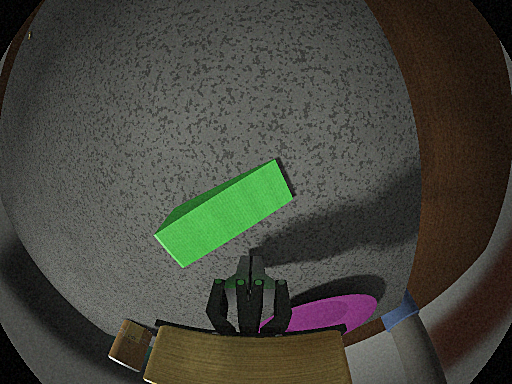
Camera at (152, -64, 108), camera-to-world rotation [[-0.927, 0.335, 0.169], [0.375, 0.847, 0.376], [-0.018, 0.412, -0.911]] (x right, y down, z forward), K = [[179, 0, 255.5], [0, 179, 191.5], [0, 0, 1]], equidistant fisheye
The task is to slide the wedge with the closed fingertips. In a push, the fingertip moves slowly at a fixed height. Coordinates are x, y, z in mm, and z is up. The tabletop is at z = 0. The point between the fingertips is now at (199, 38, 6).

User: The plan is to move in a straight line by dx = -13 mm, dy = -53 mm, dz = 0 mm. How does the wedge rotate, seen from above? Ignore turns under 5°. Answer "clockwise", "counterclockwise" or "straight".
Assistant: counterclockwise

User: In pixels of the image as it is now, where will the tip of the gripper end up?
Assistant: (239, 210)

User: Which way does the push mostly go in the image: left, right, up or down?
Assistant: up

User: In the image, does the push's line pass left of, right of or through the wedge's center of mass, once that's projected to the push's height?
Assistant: Right of it
